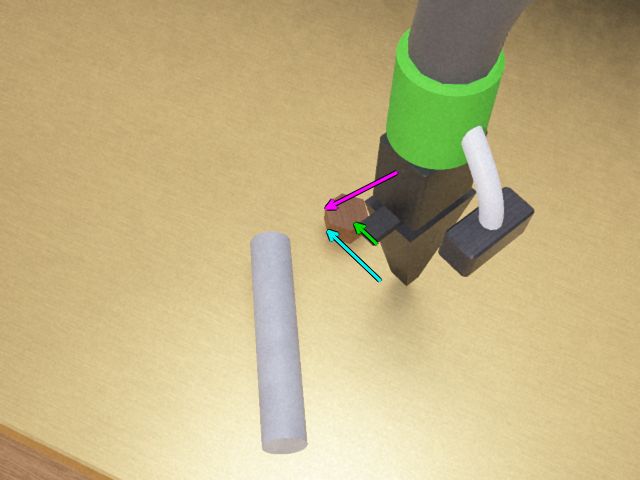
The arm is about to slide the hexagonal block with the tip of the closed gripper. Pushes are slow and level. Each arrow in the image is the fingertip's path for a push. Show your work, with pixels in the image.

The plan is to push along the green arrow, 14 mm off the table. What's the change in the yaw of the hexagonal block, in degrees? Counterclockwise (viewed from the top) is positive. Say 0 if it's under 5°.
Center of mass: [346, 218]
Path: [376, 243] to [355, 224]
The line of the push goes through the center of mass.
That leaves almost no lever to turn it.
Answer: 0
